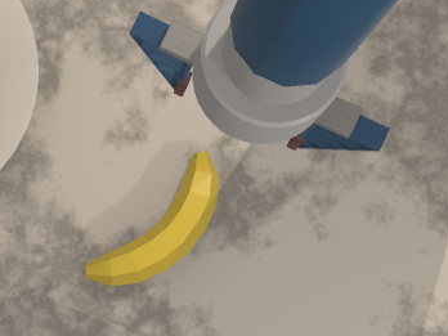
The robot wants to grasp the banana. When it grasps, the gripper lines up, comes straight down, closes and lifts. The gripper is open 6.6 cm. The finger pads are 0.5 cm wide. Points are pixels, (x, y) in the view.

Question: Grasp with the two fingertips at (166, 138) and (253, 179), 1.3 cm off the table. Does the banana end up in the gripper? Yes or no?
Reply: No
